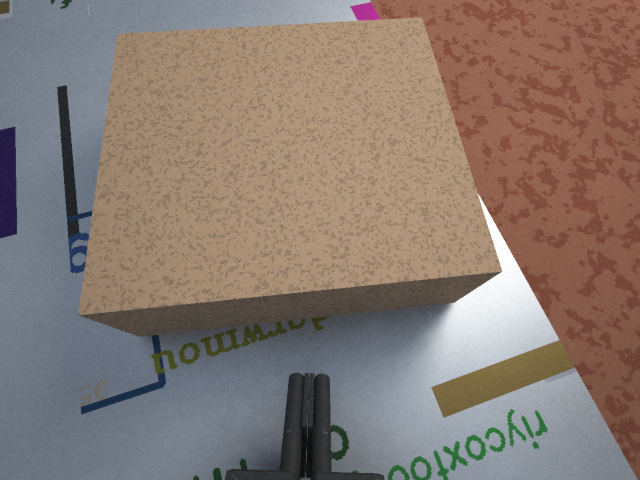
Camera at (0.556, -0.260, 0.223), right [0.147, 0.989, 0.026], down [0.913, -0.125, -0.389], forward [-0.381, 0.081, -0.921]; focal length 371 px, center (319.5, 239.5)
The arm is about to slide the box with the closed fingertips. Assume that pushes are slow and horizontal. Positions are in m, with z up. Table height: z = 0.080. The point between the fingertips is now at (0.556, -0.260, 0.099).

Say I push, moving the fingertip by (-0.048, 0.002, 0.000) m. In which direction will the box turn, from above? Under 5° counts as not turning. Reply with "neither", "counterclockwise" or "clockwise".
neither

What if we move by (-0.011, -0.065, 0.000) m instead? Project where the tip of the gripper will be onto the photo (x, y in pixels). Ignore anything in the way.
(94, 392)

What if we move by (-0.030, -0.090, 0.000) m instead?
(15, 342)

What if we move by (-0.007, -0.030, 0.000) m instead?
(207, 390)
